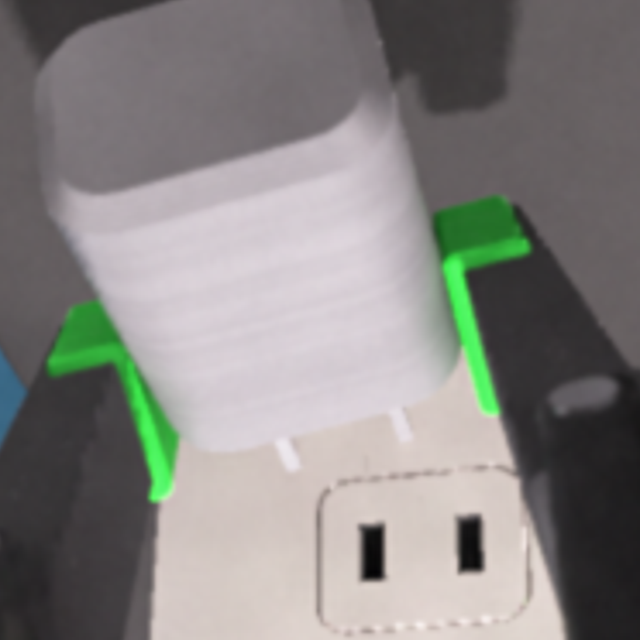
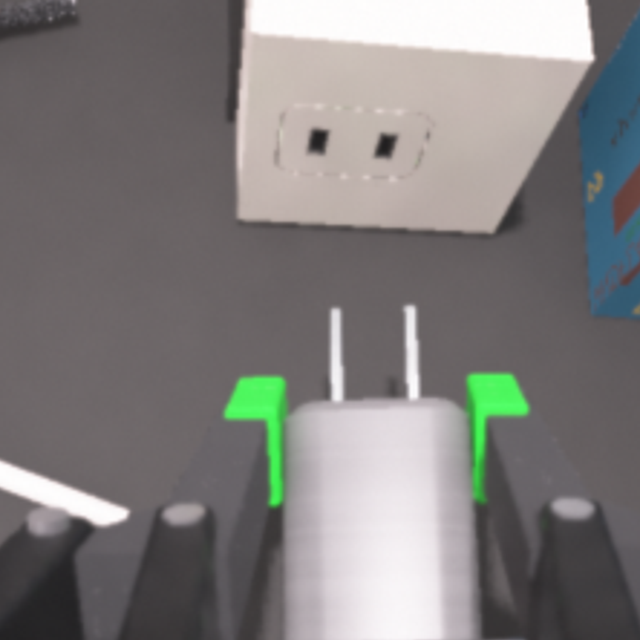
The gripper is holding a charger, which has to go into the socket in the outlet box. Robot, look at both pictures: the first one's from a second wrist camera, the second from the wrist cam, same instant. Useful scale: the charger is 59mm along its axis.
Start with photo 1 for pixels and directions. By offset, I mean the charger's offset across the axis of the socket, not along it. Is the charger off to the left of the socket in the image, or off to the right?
It's off to the left.
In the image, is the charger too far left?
Yes
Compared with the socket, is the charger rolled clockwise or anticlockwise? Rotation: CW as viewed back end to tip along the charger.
anticlockwise
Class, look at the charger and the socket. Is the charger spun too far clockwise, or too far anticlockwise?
anticlockwise
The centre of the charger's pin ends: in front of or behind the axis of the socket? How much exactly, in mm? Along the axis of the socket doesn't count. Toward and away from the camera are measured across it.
in front, 1.1 mm
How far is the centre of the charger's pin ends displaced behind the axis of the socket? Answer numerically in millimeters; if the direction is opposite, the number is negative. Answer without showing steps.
-1.1
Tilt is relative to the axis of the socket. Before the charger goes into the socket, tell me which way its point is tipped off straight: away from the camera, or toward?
Toward
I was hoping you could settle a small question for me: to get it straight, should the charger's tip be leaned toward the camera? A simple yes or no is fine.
No
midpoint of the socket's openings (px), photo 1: (420,547)
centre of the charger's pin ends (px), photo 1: (346,433)
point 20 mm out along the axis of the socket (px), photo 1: (392,476)
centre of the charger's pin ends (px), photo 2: (372,313)
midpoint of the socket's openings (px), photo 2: (352,144)
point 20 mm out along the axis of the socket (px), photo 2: (355,240)
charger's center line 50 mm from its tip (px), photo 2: (381,605)
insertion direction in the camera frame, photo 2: [-0.03, -0.95, 0.31]
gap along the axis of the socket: 35.0 mm
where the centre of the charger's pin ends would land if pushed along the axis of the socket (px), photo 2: (366,138)
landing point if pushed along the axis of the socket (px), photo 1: (403,563)
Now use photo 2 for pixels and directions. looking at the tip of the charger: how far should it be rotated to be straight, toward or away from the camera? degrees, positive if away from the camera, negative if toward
+2°
